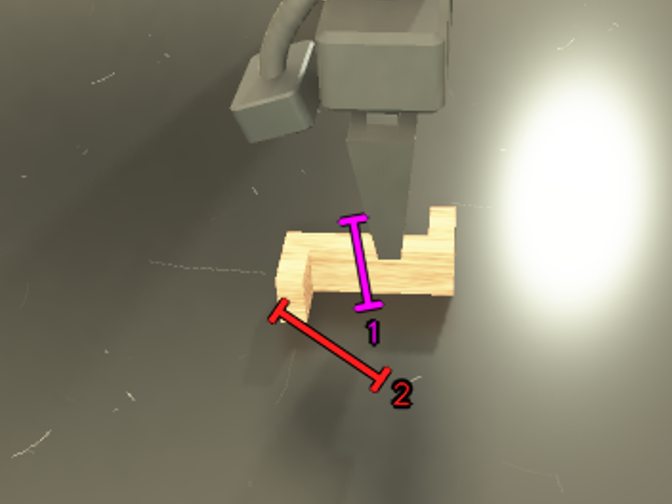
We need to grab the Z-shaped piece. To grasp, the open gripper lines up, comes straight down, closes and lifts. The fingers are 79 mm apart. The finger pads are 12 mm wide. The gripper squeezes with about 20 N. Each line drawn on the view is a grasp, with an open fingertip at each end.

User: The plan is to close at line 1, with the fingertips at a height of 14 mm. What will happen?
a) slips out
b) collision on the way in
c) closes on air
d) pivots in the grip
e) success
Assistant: e
